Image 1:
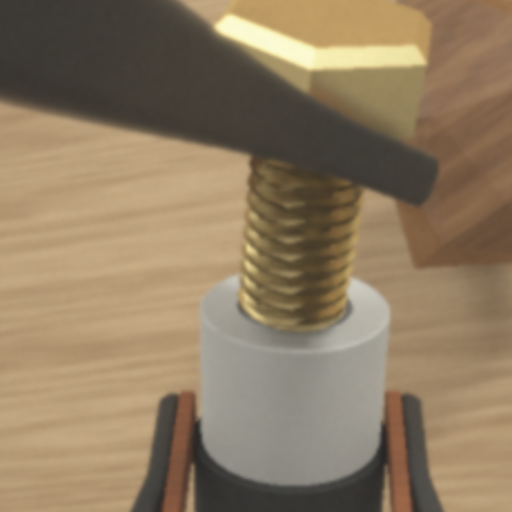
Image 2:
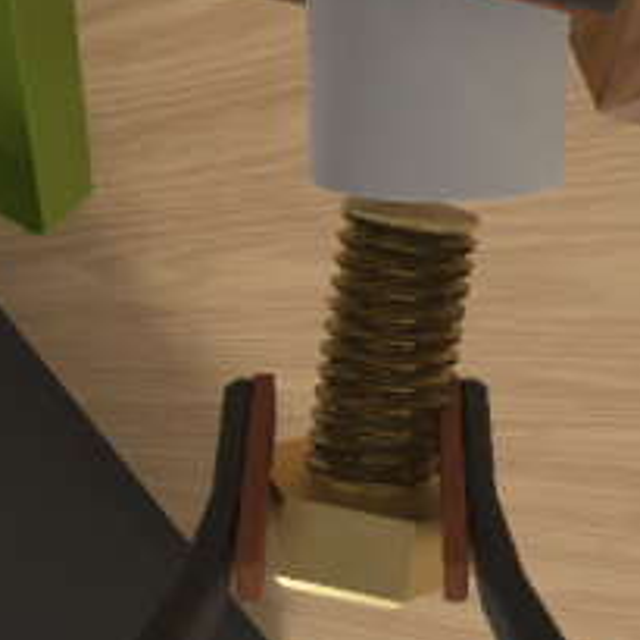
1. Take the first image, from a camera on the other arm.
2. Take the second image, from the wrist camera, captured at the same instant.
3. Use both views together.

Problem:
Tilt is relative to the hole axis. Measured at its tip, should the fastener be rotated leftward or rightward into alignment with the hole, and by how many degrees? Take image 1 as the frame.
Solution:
Rightward, 5°

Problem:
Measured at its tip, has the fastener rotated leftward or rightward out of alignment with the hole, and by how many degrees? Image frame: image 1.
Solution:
Leftward, 5°

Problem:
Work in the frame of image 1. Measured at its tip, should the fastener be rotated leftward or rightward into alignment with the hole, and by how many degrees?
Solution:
Rightward, 5°

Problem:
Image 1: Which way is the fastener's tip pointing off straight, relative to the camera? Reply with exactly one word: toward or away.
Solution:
away

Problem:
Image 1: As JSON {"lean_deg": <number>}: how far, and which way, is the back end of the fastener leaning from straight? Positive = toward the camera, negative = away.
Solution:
{"lean_deg": 8}

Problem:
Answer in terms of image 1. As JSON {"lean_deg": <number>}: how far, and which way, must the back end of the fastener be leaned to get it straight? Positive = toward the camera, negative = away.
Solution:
{"lean_deg": -8}

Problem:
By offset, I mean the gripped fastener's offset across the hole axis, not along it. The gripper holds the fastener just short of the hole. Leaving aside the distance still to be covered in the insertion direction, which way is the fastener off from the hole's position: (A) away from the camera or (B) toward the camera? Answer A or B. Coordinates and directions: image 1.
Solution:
B

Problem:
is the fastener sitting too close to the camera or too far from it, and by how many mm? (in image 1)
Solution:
too close to the camera, 4 mm

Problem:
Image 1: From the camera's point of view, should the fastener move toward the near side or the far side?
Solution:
Toward the far side.
